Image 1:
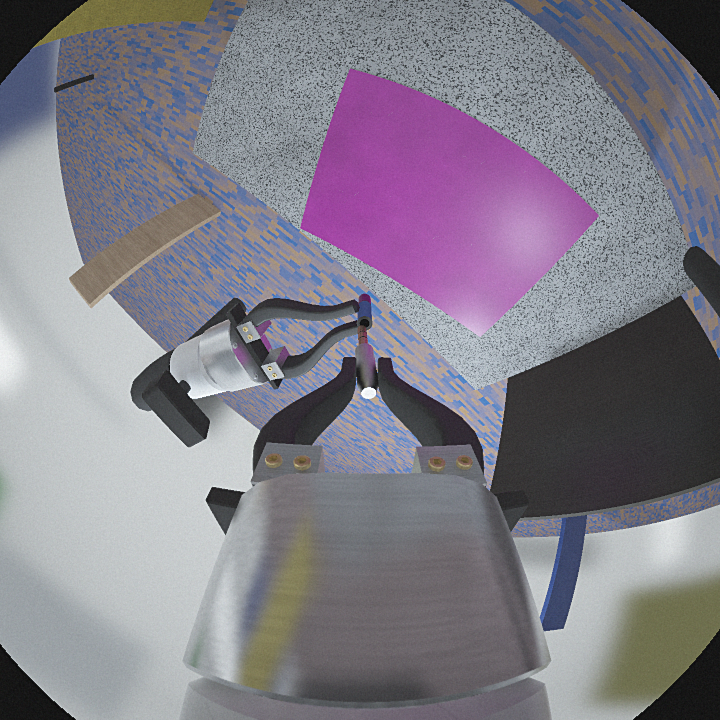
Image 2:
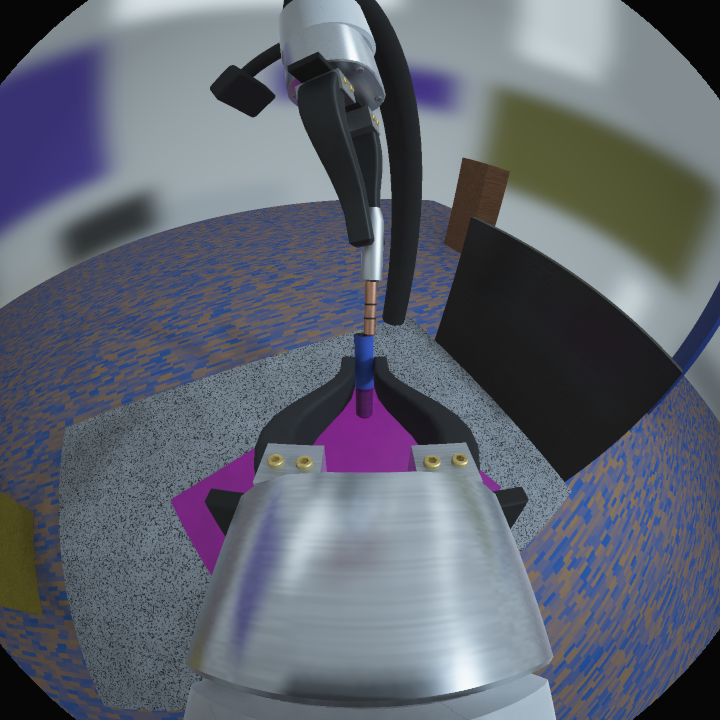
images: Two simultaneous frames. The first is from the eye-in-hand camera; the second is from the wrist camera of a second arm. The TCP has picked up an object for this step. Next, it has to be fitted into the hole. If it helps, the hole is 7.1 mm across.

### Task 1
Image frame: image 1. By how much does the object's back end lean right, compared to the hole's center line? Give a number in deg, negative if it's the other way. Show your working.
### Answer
Tip at (361, 328)
50 mm back along its center line: (366, 370)
If it were straight, that would be at (360, 368)
The difference has a component of 5.5 px right
At about 1.78 px/mm, that's 5.5 / 1.78 = 3.1 mm
Its back end leans asin(3.1 / 50) = 4° that way, so its tip points left
=> 4

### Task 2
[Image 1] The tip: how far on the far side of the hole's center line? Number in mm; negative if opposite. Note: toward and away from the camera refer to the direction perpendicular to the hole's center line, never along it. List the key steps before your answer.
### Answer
Image 1: tip at (361, 328), hole at (364, 323)
Image 2: tip at (369, 335), hole at (363, 334)
Let g be the gap along the axis, d the offset away from image 1's camera, and s the offset to the right in image 1
s ≈ -2.0 mm
In image 1 it looks 3.8 mm out along the axis: 0.42 g + 0.91 d + 0.01 s = 3.8
In image 2 it looks -0.4 mm out along the axis: 0.98 g - 0.07 d + 0.2 s = -0.4
Solving: g = 0.3 mm, d = 4.1 mm
=> 4.1

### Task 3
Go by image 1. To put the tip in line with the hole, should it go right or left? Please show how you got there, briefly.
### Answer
Tip at (361, 328), hole at (364, 323)
Gap along the axis ≈ 0.3 mm
Pushed straight in, it lands at (361, 328)
Its miss has a component of 2.9 px left
Scale that way ≈ 1.41 px/mm
Offset = 2.9 / 1.41 = 2.1 mm
=> Right

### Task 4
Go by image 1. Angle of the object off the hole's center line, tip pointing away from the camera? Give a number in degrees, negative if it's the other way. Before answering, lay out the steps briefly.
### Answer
If it were straight, the object would be seen about 26° from end-on
It's seen about 28° from end-on
Its back end leans 28 - 26 = 2° away from the camera, so its tip points towards the camera
=> -2
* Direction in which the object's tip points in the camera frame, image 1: [-0.03, -0.58, 0.82]
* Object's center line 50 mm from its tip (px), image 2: (372, 243)
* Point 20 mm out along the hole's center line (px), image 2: (363, 298)
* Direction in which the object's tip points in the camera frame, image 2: [-0.03, 0.96, 0.27]
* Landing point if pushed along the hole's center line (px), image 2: (369, 335)

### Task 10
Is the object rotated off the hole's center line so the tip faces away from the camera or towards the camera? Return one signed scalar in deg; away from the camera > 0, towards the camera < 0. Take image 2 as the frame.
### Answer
-3
